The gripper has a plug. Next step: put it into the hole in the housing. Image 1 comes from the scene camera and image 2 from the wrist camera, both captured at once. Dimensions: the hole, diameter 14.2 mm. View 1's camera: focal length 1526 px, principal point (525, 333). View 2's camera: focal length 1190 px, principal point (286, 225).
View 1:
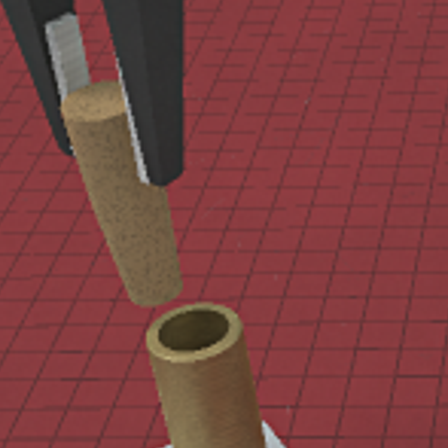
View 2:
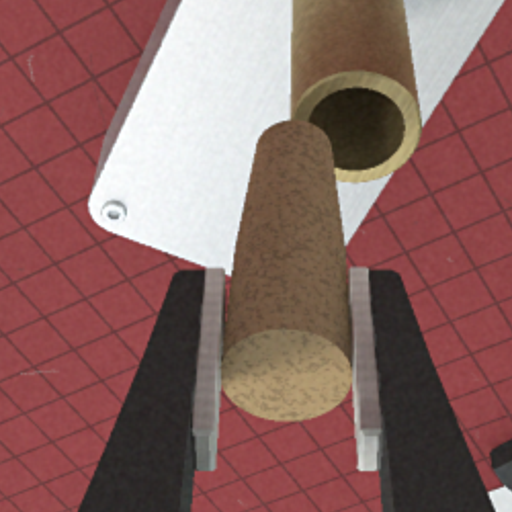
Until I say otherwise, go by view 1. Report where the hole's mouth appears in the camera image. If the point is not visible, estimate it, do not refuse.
(193, 330)
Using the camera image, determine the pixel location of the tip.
(156, 290)
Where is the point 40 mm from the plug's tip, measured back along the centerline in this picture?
(105, 113)
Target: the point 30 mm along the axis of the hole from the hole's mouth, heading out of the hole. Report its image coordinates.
(164, 200)
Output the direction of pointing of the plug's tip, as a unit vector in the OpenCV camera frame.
[0.08, 0.78, 0.62]
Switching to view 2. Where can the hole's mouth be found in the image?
(355, 130)
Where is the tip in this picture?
(293, 151)
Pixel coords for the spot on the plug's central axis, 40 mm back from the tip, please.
(286, 358)
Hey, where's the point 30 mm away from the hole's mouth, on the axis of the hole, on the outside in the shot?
(364, 261)
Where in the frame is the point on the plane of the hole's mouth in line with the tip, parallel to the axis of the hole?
(293, 126)
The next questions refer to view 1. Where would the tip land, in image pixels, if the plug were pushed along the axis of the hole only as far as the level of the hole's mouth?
(162, 316)
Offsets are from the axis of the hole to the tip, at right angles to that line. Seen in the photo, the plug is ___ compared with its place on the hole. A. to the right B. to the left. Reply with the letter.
B
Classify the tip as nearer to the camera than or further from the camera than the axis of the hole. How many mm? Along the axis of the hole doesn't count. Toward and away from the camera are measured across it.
Further, 7.1 mm
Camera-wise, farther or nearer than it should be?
Farther
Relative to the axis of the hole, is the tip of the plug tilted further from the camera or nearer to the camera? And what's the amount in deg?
Further, 1°
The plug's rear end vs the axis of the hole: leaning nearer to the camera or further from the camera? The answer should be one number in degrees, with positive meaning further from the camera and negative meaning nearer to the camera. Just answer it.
-1
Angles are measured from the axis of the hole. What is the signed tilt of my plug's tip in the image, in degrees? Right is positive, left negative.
2°
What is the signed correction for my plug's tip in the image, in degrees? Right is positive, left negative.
-2°
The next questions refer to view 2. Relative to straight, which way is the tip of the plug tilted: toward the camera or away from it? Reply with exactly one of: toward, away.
toward
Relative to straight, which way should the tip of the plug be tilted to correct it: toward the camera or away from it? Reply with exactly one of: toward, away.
away
